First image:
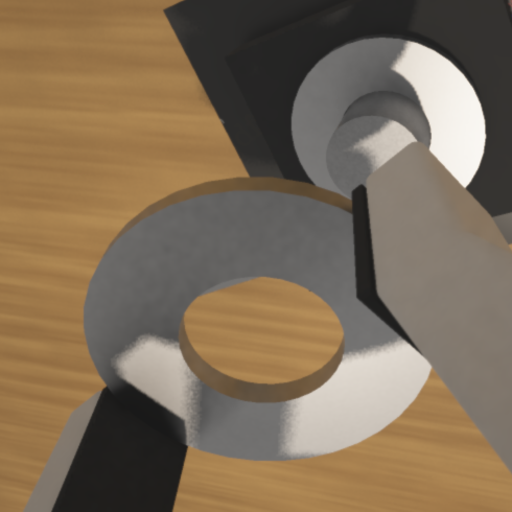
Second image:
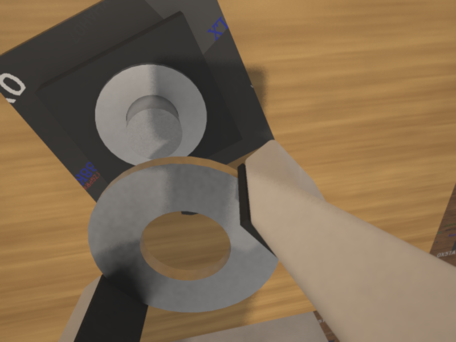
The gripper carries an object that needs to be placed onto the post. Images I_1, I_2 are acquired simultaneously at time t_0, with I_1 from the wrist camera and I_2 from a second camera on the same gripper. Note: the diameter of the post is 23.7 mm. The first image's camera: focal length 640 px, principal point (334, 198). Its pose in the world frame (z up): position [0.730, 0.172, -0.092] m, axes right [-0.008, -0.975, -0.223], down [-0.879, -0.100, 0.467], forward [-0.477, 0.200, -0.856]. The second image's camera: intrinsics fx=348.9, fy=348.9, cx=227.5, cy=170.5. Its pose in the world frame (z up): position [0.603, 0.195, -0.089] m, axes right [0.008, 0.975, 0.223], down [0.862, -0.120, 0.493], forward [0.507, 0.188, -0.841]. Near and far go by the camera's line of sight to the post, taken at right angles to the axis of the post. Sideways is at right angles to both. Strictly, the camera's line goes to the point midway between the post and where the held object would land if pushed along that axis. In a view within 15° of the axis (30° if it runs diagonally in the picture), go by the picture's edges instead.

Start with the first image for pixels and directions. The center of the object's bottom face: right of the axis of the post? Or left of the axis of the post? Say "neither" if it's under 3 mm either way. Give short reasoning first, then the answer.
Leading end at (264, 325), post at (374, 162)
Gap along the axis ≈ 65.8 mm
Pushed straight on, it lands at (351, 150)
Its miss has a component of 25.3 px left
Scale that way ≈ 4.18 px/mm
Offset = 25.3 / 4.18 = 6.1 mm
So: left
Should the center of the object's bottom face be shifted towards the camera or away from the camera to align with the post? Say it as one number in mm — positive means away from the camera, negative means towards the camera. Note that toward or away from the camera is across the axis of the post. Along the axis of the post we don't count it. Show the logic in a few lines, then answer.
The first image: leading end at (264, 325), post at (374, 162)
The second image: leading end at (187, 238), post at (154, 134)
Let g be the gap along the axis, d the offset away from the first image's camera, and s the offset to the right in the first image
s ≈ -6.1 mm
In the first image it looks 29.0 mm out along the axis: 0.45 g + 0.89 d + 0.04 s = 29.0
In the second image it looks 29.0 mm out along the axis: 0.41 g - 0.86 d - 0.32 s = 29.0
Solving: g = 65.5 mm, d = -0.2 mm
So: 0.2
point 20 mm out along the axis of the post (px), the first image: (358, 201)
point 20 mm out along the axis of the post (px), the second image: (157, 156)
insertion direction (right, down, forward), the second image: [-0.22, -0.49, 0.84]
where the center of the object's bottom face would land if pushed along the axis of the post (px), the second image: (168, 139)
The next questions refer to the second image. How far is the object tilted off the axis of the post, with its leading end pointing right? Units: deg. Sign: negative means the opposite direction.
13
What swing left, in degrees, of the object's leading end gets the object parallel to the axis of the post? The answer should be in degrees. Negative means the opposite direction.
13
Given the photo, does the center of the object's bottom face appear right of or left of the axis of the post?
right
